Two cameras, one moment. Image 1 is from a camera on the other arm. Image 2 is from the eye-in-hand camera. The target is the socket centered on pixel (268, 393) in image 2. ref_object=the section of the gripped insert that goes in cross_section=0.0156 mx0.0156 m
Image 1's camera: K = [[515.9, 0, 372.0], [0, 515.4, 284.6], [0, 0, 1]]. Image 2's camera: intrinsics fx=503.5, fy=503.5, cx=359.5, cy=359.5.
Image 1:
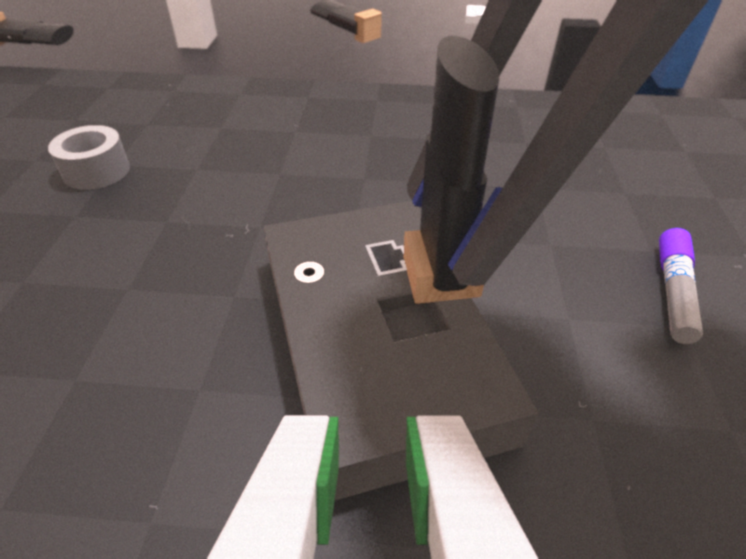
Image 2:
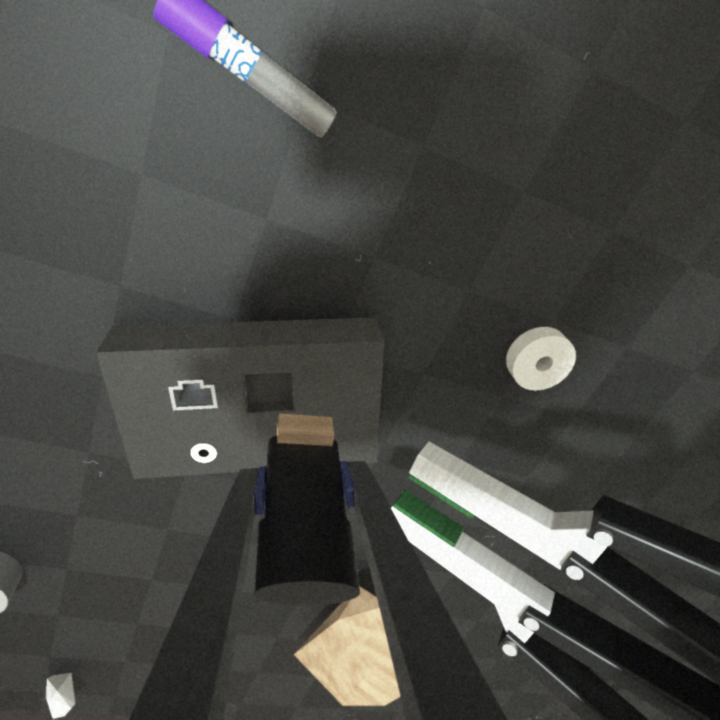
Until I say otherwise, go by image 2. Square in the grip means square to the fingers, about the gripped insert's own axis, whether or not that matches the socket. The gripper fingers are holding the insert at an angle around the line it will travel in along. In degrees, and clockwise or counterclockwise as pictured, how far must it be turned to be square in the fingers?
9 degrees, counterclockwise

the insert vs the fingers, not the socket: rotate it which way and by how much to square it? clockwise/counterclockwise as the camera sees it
counterclockwise, 9°

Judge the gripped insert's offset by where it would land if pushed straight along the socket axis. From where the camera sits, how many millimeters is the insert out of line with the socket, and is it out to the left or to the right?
10.6 mm, to the right

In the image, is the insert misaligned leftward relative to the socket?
No

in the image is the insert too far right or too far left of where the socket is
too far right

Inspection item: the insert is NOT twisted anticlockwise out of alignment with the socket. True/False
True

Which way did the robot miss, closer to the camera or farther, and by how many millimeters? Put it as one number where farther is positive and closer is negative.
-2.4 mm

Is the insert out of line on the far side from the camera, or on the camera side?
On the camera side, 2.4 mm.

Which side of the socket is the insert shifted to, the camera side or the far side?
The camera side, 2.4 mm.
